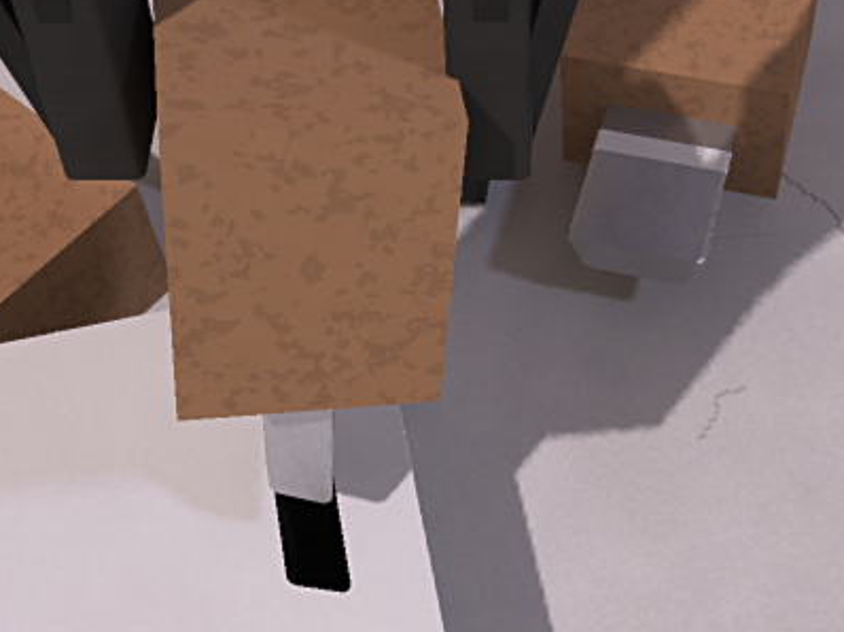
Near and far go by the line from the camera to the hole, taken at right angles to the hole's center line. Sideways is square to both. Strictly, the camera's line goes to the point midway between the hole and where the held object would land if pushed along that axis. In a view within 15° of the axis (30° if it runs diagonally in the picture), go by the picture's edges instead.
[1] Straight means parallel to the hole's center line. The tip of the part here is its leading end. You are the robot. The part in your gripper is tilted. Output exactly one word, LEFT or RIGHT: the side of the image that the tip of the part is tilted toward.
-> LEFT
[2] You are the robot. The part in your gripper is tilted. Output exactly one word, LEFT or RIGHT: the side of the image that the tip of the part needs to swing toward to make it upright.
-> RIGHT
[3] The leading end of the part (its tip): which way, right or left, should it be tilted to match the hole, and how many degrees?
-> Right, 11°
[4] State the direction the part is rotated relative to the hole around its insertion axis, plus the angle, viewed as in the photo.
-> clockwise, 2°
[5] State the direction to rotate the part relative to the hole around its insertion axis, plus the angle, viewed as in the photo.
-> counterclockwise, 2°
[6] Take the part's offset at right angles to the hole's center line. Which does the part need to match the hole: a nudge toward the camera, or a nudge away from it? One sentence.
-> It needs a nudge toward the camera.
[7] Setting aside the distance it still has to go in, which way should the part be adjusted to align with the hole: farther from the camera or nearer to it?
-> Nearer
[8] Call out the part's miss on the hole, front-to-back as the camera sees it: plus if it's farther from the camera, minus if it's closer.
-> +4.7 mm
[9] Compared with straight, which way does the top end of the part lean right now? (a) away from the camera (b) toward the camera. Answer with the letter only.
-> a
